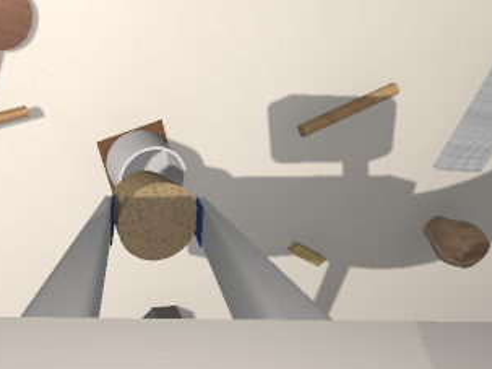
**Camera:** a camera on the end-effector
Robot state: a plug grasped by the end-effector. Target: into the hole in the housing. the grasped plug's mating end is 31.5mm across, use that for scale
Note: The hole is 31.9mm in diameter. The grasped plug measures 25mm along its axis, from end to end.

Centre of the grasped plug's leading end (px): [142, 201]
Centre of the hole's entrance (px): [153, 180]
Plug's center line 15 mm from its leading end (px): [152, 214]
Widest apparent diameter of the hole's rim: 65 px
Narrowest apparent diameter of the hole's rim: 57 px
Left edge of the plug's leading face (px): [110, 205]
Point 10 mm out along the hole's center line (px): [159, 189]
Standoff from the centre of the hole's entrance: 18.6 mm
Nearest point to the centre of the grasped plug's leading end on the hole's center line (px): [165, 196]
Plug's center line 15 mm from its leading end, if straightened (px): [152, 216]
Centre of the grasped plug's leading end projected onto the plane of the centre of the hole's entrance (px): [131, 185]
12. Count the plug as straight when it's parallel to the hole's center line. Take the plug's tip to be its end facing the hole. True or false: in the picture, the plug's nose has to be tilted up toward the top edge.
True
